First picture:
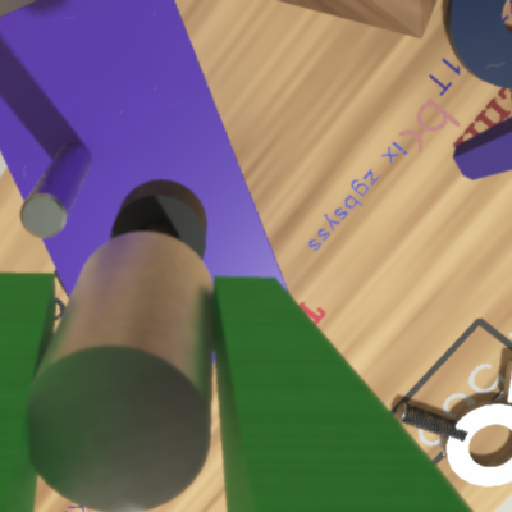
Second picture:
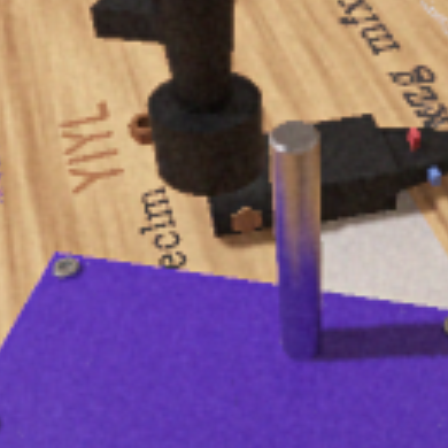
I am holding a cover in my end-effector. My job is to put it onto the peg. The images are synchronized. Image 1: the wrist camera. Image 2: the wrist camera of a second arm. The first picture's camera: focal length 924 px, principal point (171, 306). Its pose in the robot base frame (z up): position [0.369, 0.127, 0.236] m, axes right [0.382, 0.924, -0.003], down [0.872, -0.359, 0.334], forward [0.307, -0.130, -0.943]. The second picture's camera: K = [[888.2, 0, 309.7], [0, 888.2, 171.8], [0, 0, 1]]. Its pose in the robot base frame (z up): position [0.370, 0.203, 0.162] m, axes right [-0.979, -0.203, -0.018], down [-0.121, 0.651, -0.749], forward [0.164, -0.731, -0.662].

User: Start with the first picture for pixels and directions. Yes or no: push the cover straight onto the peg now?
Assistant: No. Tilt the cover's tail end 3° to the right, pivoting on its leading end. Shift the cover 22.7 mm to the left and 1.4 mm toward the bottom of the picture. Then guide it straight on.
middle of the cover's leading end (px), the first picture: (162, 223)
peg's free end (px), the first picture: (42, 216)
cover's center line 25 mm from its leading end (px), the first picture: (151, 269)
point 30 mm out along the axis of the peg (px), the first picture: (17, 262)
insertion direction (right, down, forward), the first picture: [0.00, -0.33, 0.94]
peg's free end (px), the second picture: (294, 133)
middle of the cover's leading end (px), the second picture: (211, 163)
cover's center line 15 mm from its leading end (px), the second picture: (202, 76)
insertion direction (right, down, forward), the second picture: [0.02, 0.75, 0.66]
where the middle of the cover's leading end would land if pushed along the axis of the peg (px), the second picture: (217, 214)
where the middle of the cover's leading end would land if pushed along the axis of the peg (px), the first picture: (162, 209)
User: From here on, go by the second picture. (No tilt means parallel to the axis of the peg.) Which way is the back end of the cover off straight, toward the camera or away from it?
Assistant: Away from the camera, by 3°.
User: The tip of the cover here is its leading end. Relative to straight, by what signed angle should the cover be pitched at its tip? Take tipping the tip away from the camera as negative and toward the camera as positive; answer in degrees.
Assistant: -3°
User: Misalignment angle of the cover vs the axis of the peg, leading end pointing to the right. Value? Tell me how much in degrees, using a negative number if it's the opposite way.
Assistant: 0
